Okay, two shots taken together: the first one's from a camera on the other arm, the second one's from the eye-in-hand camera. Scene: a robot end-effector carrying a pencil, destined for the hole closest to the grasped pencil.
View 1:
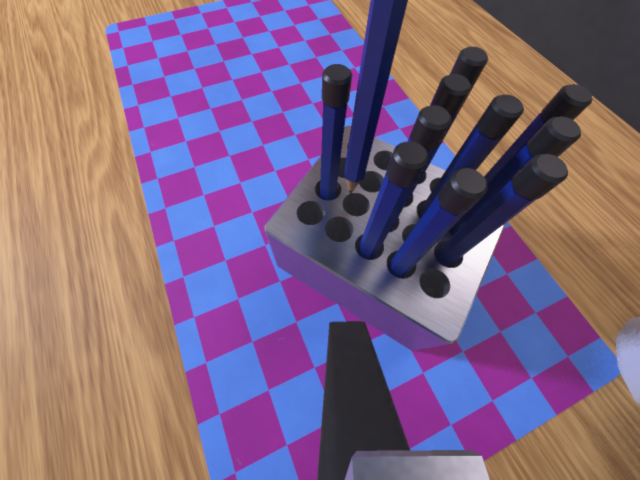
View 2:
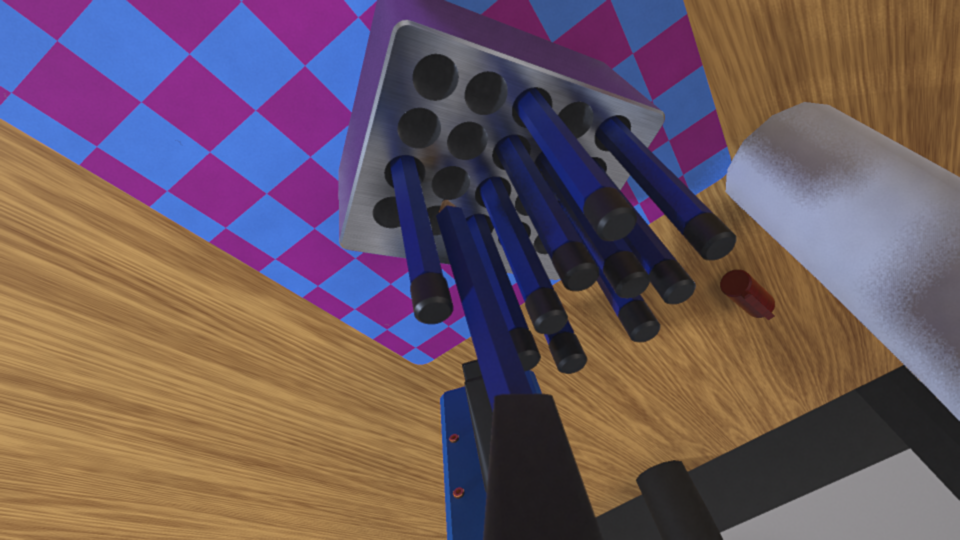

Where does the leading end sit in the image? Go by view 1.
(350, 192)
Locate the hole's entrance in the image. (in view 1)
(356, 204)
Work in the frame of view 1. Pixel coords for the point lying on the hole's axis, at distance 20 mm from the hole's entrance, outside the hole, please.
(361, 182)
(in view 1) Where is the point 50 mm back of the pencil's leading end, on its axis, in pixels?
(367, 107)
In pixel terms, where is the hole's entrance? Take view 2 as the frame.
(451, 183)
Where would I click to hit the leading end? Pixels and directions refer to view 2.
(444, 199)
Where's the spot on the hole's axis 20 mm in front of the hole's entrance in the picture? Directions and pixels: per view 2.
(461, 213)
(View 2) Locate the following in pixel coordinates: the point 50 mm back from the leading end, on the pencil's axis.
(472, 283)
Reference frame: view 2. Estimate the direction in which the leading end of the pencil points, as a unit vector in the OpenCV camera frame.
[-0.22, -0.58, 0.78]
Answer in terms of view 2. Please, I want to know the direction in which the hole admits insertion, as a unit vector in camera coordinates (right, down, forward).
[-0.22, -0.66, 0.72]
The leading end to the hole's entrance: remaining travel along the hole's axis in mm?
10.1 mm
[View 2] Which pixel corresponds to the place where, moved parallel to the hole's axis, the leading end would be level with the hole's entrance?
(439, 184)
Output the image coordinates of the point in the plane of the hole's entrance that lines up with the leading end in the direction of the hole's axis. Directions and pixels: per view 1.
(348, 202)
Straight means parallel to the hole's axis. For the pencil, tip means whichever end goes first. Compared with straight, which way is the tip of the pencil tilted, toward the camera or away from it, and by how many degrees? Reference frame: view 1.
Toward the camera, 5°
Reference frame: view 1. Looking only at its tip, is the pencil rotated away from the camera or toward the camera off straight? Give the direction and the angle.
Toward the camera, 5°
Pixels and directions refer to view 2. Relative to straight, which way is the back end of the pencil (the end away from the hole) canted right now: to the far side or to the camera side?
Camera side
